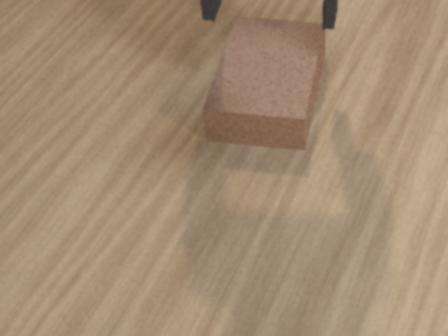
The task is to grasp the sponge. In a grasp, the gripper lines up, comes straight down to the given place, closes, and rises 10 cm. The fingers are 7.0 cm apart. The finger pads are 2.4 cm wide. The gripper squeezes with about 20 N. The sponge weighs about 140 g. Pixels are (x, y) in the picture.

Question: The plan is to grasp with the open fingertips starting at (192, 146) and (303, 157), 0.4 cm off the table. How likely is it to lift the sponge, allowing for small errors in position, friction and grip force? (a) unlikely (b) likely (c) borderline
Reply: c
